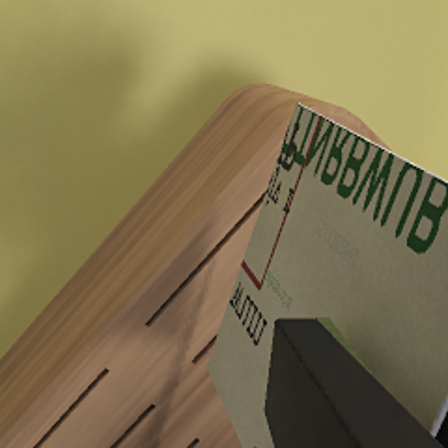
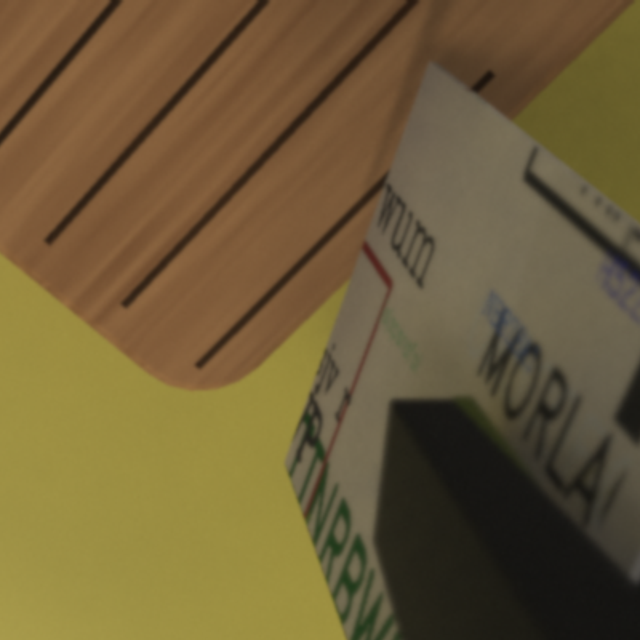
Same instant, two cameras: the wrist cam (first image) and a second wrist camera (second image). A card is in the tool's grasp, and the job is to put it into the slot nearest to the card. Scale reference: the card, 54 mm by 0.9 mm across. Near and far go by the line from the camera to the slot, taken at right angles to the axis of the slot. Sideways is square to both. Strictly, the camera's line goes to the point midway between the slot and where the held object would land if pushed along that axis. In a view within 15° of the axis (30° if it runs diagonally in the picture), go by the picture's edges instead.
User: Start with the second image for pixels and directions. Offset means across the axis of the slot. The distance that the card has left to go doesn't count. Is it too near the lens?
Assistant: No
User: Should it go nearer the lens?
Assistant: Yes
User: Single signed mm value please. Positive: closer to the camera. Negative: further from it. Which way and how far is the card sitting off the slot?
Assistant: -1.4
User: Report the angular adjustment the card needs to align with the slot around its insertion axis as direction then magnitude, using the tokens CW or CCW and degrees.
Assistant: CW 26.4
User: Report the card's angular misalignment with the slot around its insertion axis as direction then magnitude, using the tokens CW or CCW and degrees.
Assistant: CCW 26.4
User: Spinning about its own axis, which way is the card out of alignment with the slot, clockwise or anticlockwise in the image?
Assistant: It's out anticlockwise.
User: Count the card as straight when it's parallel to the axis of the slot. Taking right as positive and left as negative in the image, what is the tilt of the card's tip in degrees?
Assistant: -3.4°
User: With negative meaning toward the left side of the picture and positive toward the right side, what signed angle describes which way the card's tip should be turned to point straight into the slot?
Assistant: +3.4°
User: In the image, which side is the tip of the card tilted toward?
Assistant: Left
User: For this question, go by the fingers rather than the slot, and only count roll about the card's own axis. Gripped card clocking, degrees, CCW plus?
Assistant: -13.4°
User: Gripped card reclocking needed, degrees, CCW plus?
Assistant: +13.4°
